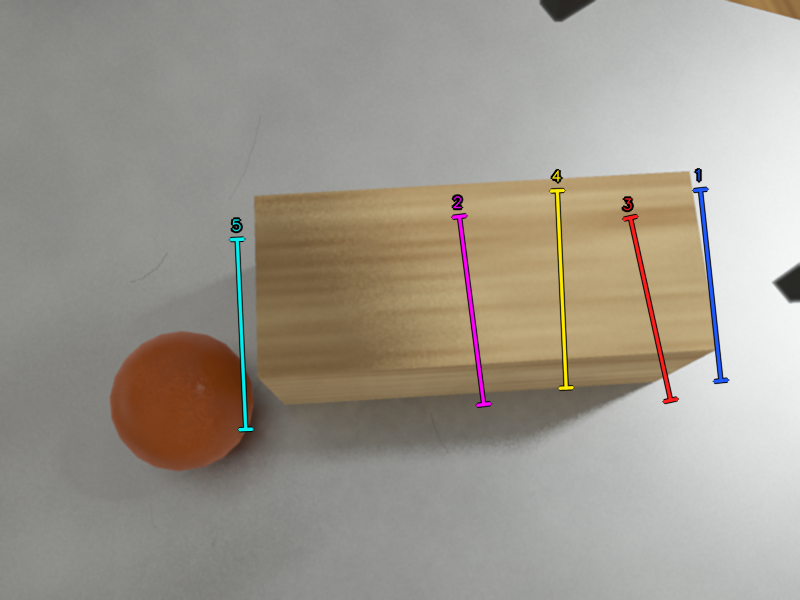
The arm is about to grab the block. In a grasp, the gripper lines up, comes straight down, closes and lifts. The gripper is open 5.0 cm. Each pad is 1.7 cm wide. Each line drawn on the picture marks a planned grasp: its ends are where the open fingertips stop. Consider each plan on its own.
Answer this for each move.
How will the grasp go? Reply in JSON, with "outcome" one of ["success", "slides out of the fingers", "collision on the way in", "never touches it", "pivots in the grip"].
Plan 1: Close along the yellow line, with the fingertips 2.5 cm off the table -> {"outcome": "success"}
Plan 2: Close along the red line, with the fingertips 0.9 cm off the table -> {"outcome": "success"}
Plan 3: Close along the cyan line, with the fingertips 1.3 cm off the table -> {"outcome": "collision on the way in"}
